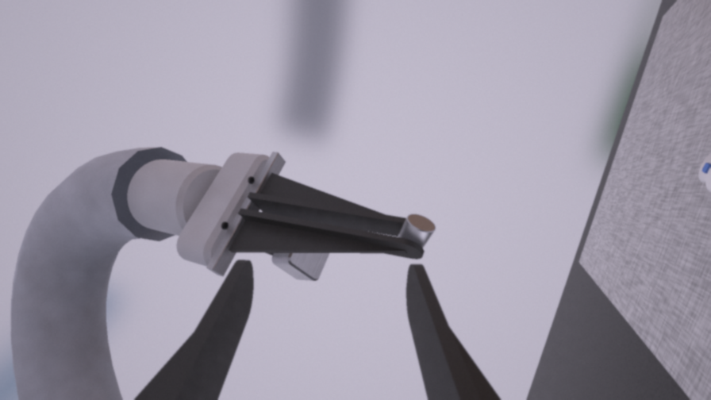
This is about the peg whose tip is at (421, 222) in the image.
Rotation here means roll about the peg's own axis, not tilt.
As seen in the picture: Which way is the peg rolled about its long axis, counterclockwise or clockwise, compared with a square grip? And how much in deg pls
Clockwise, 4°
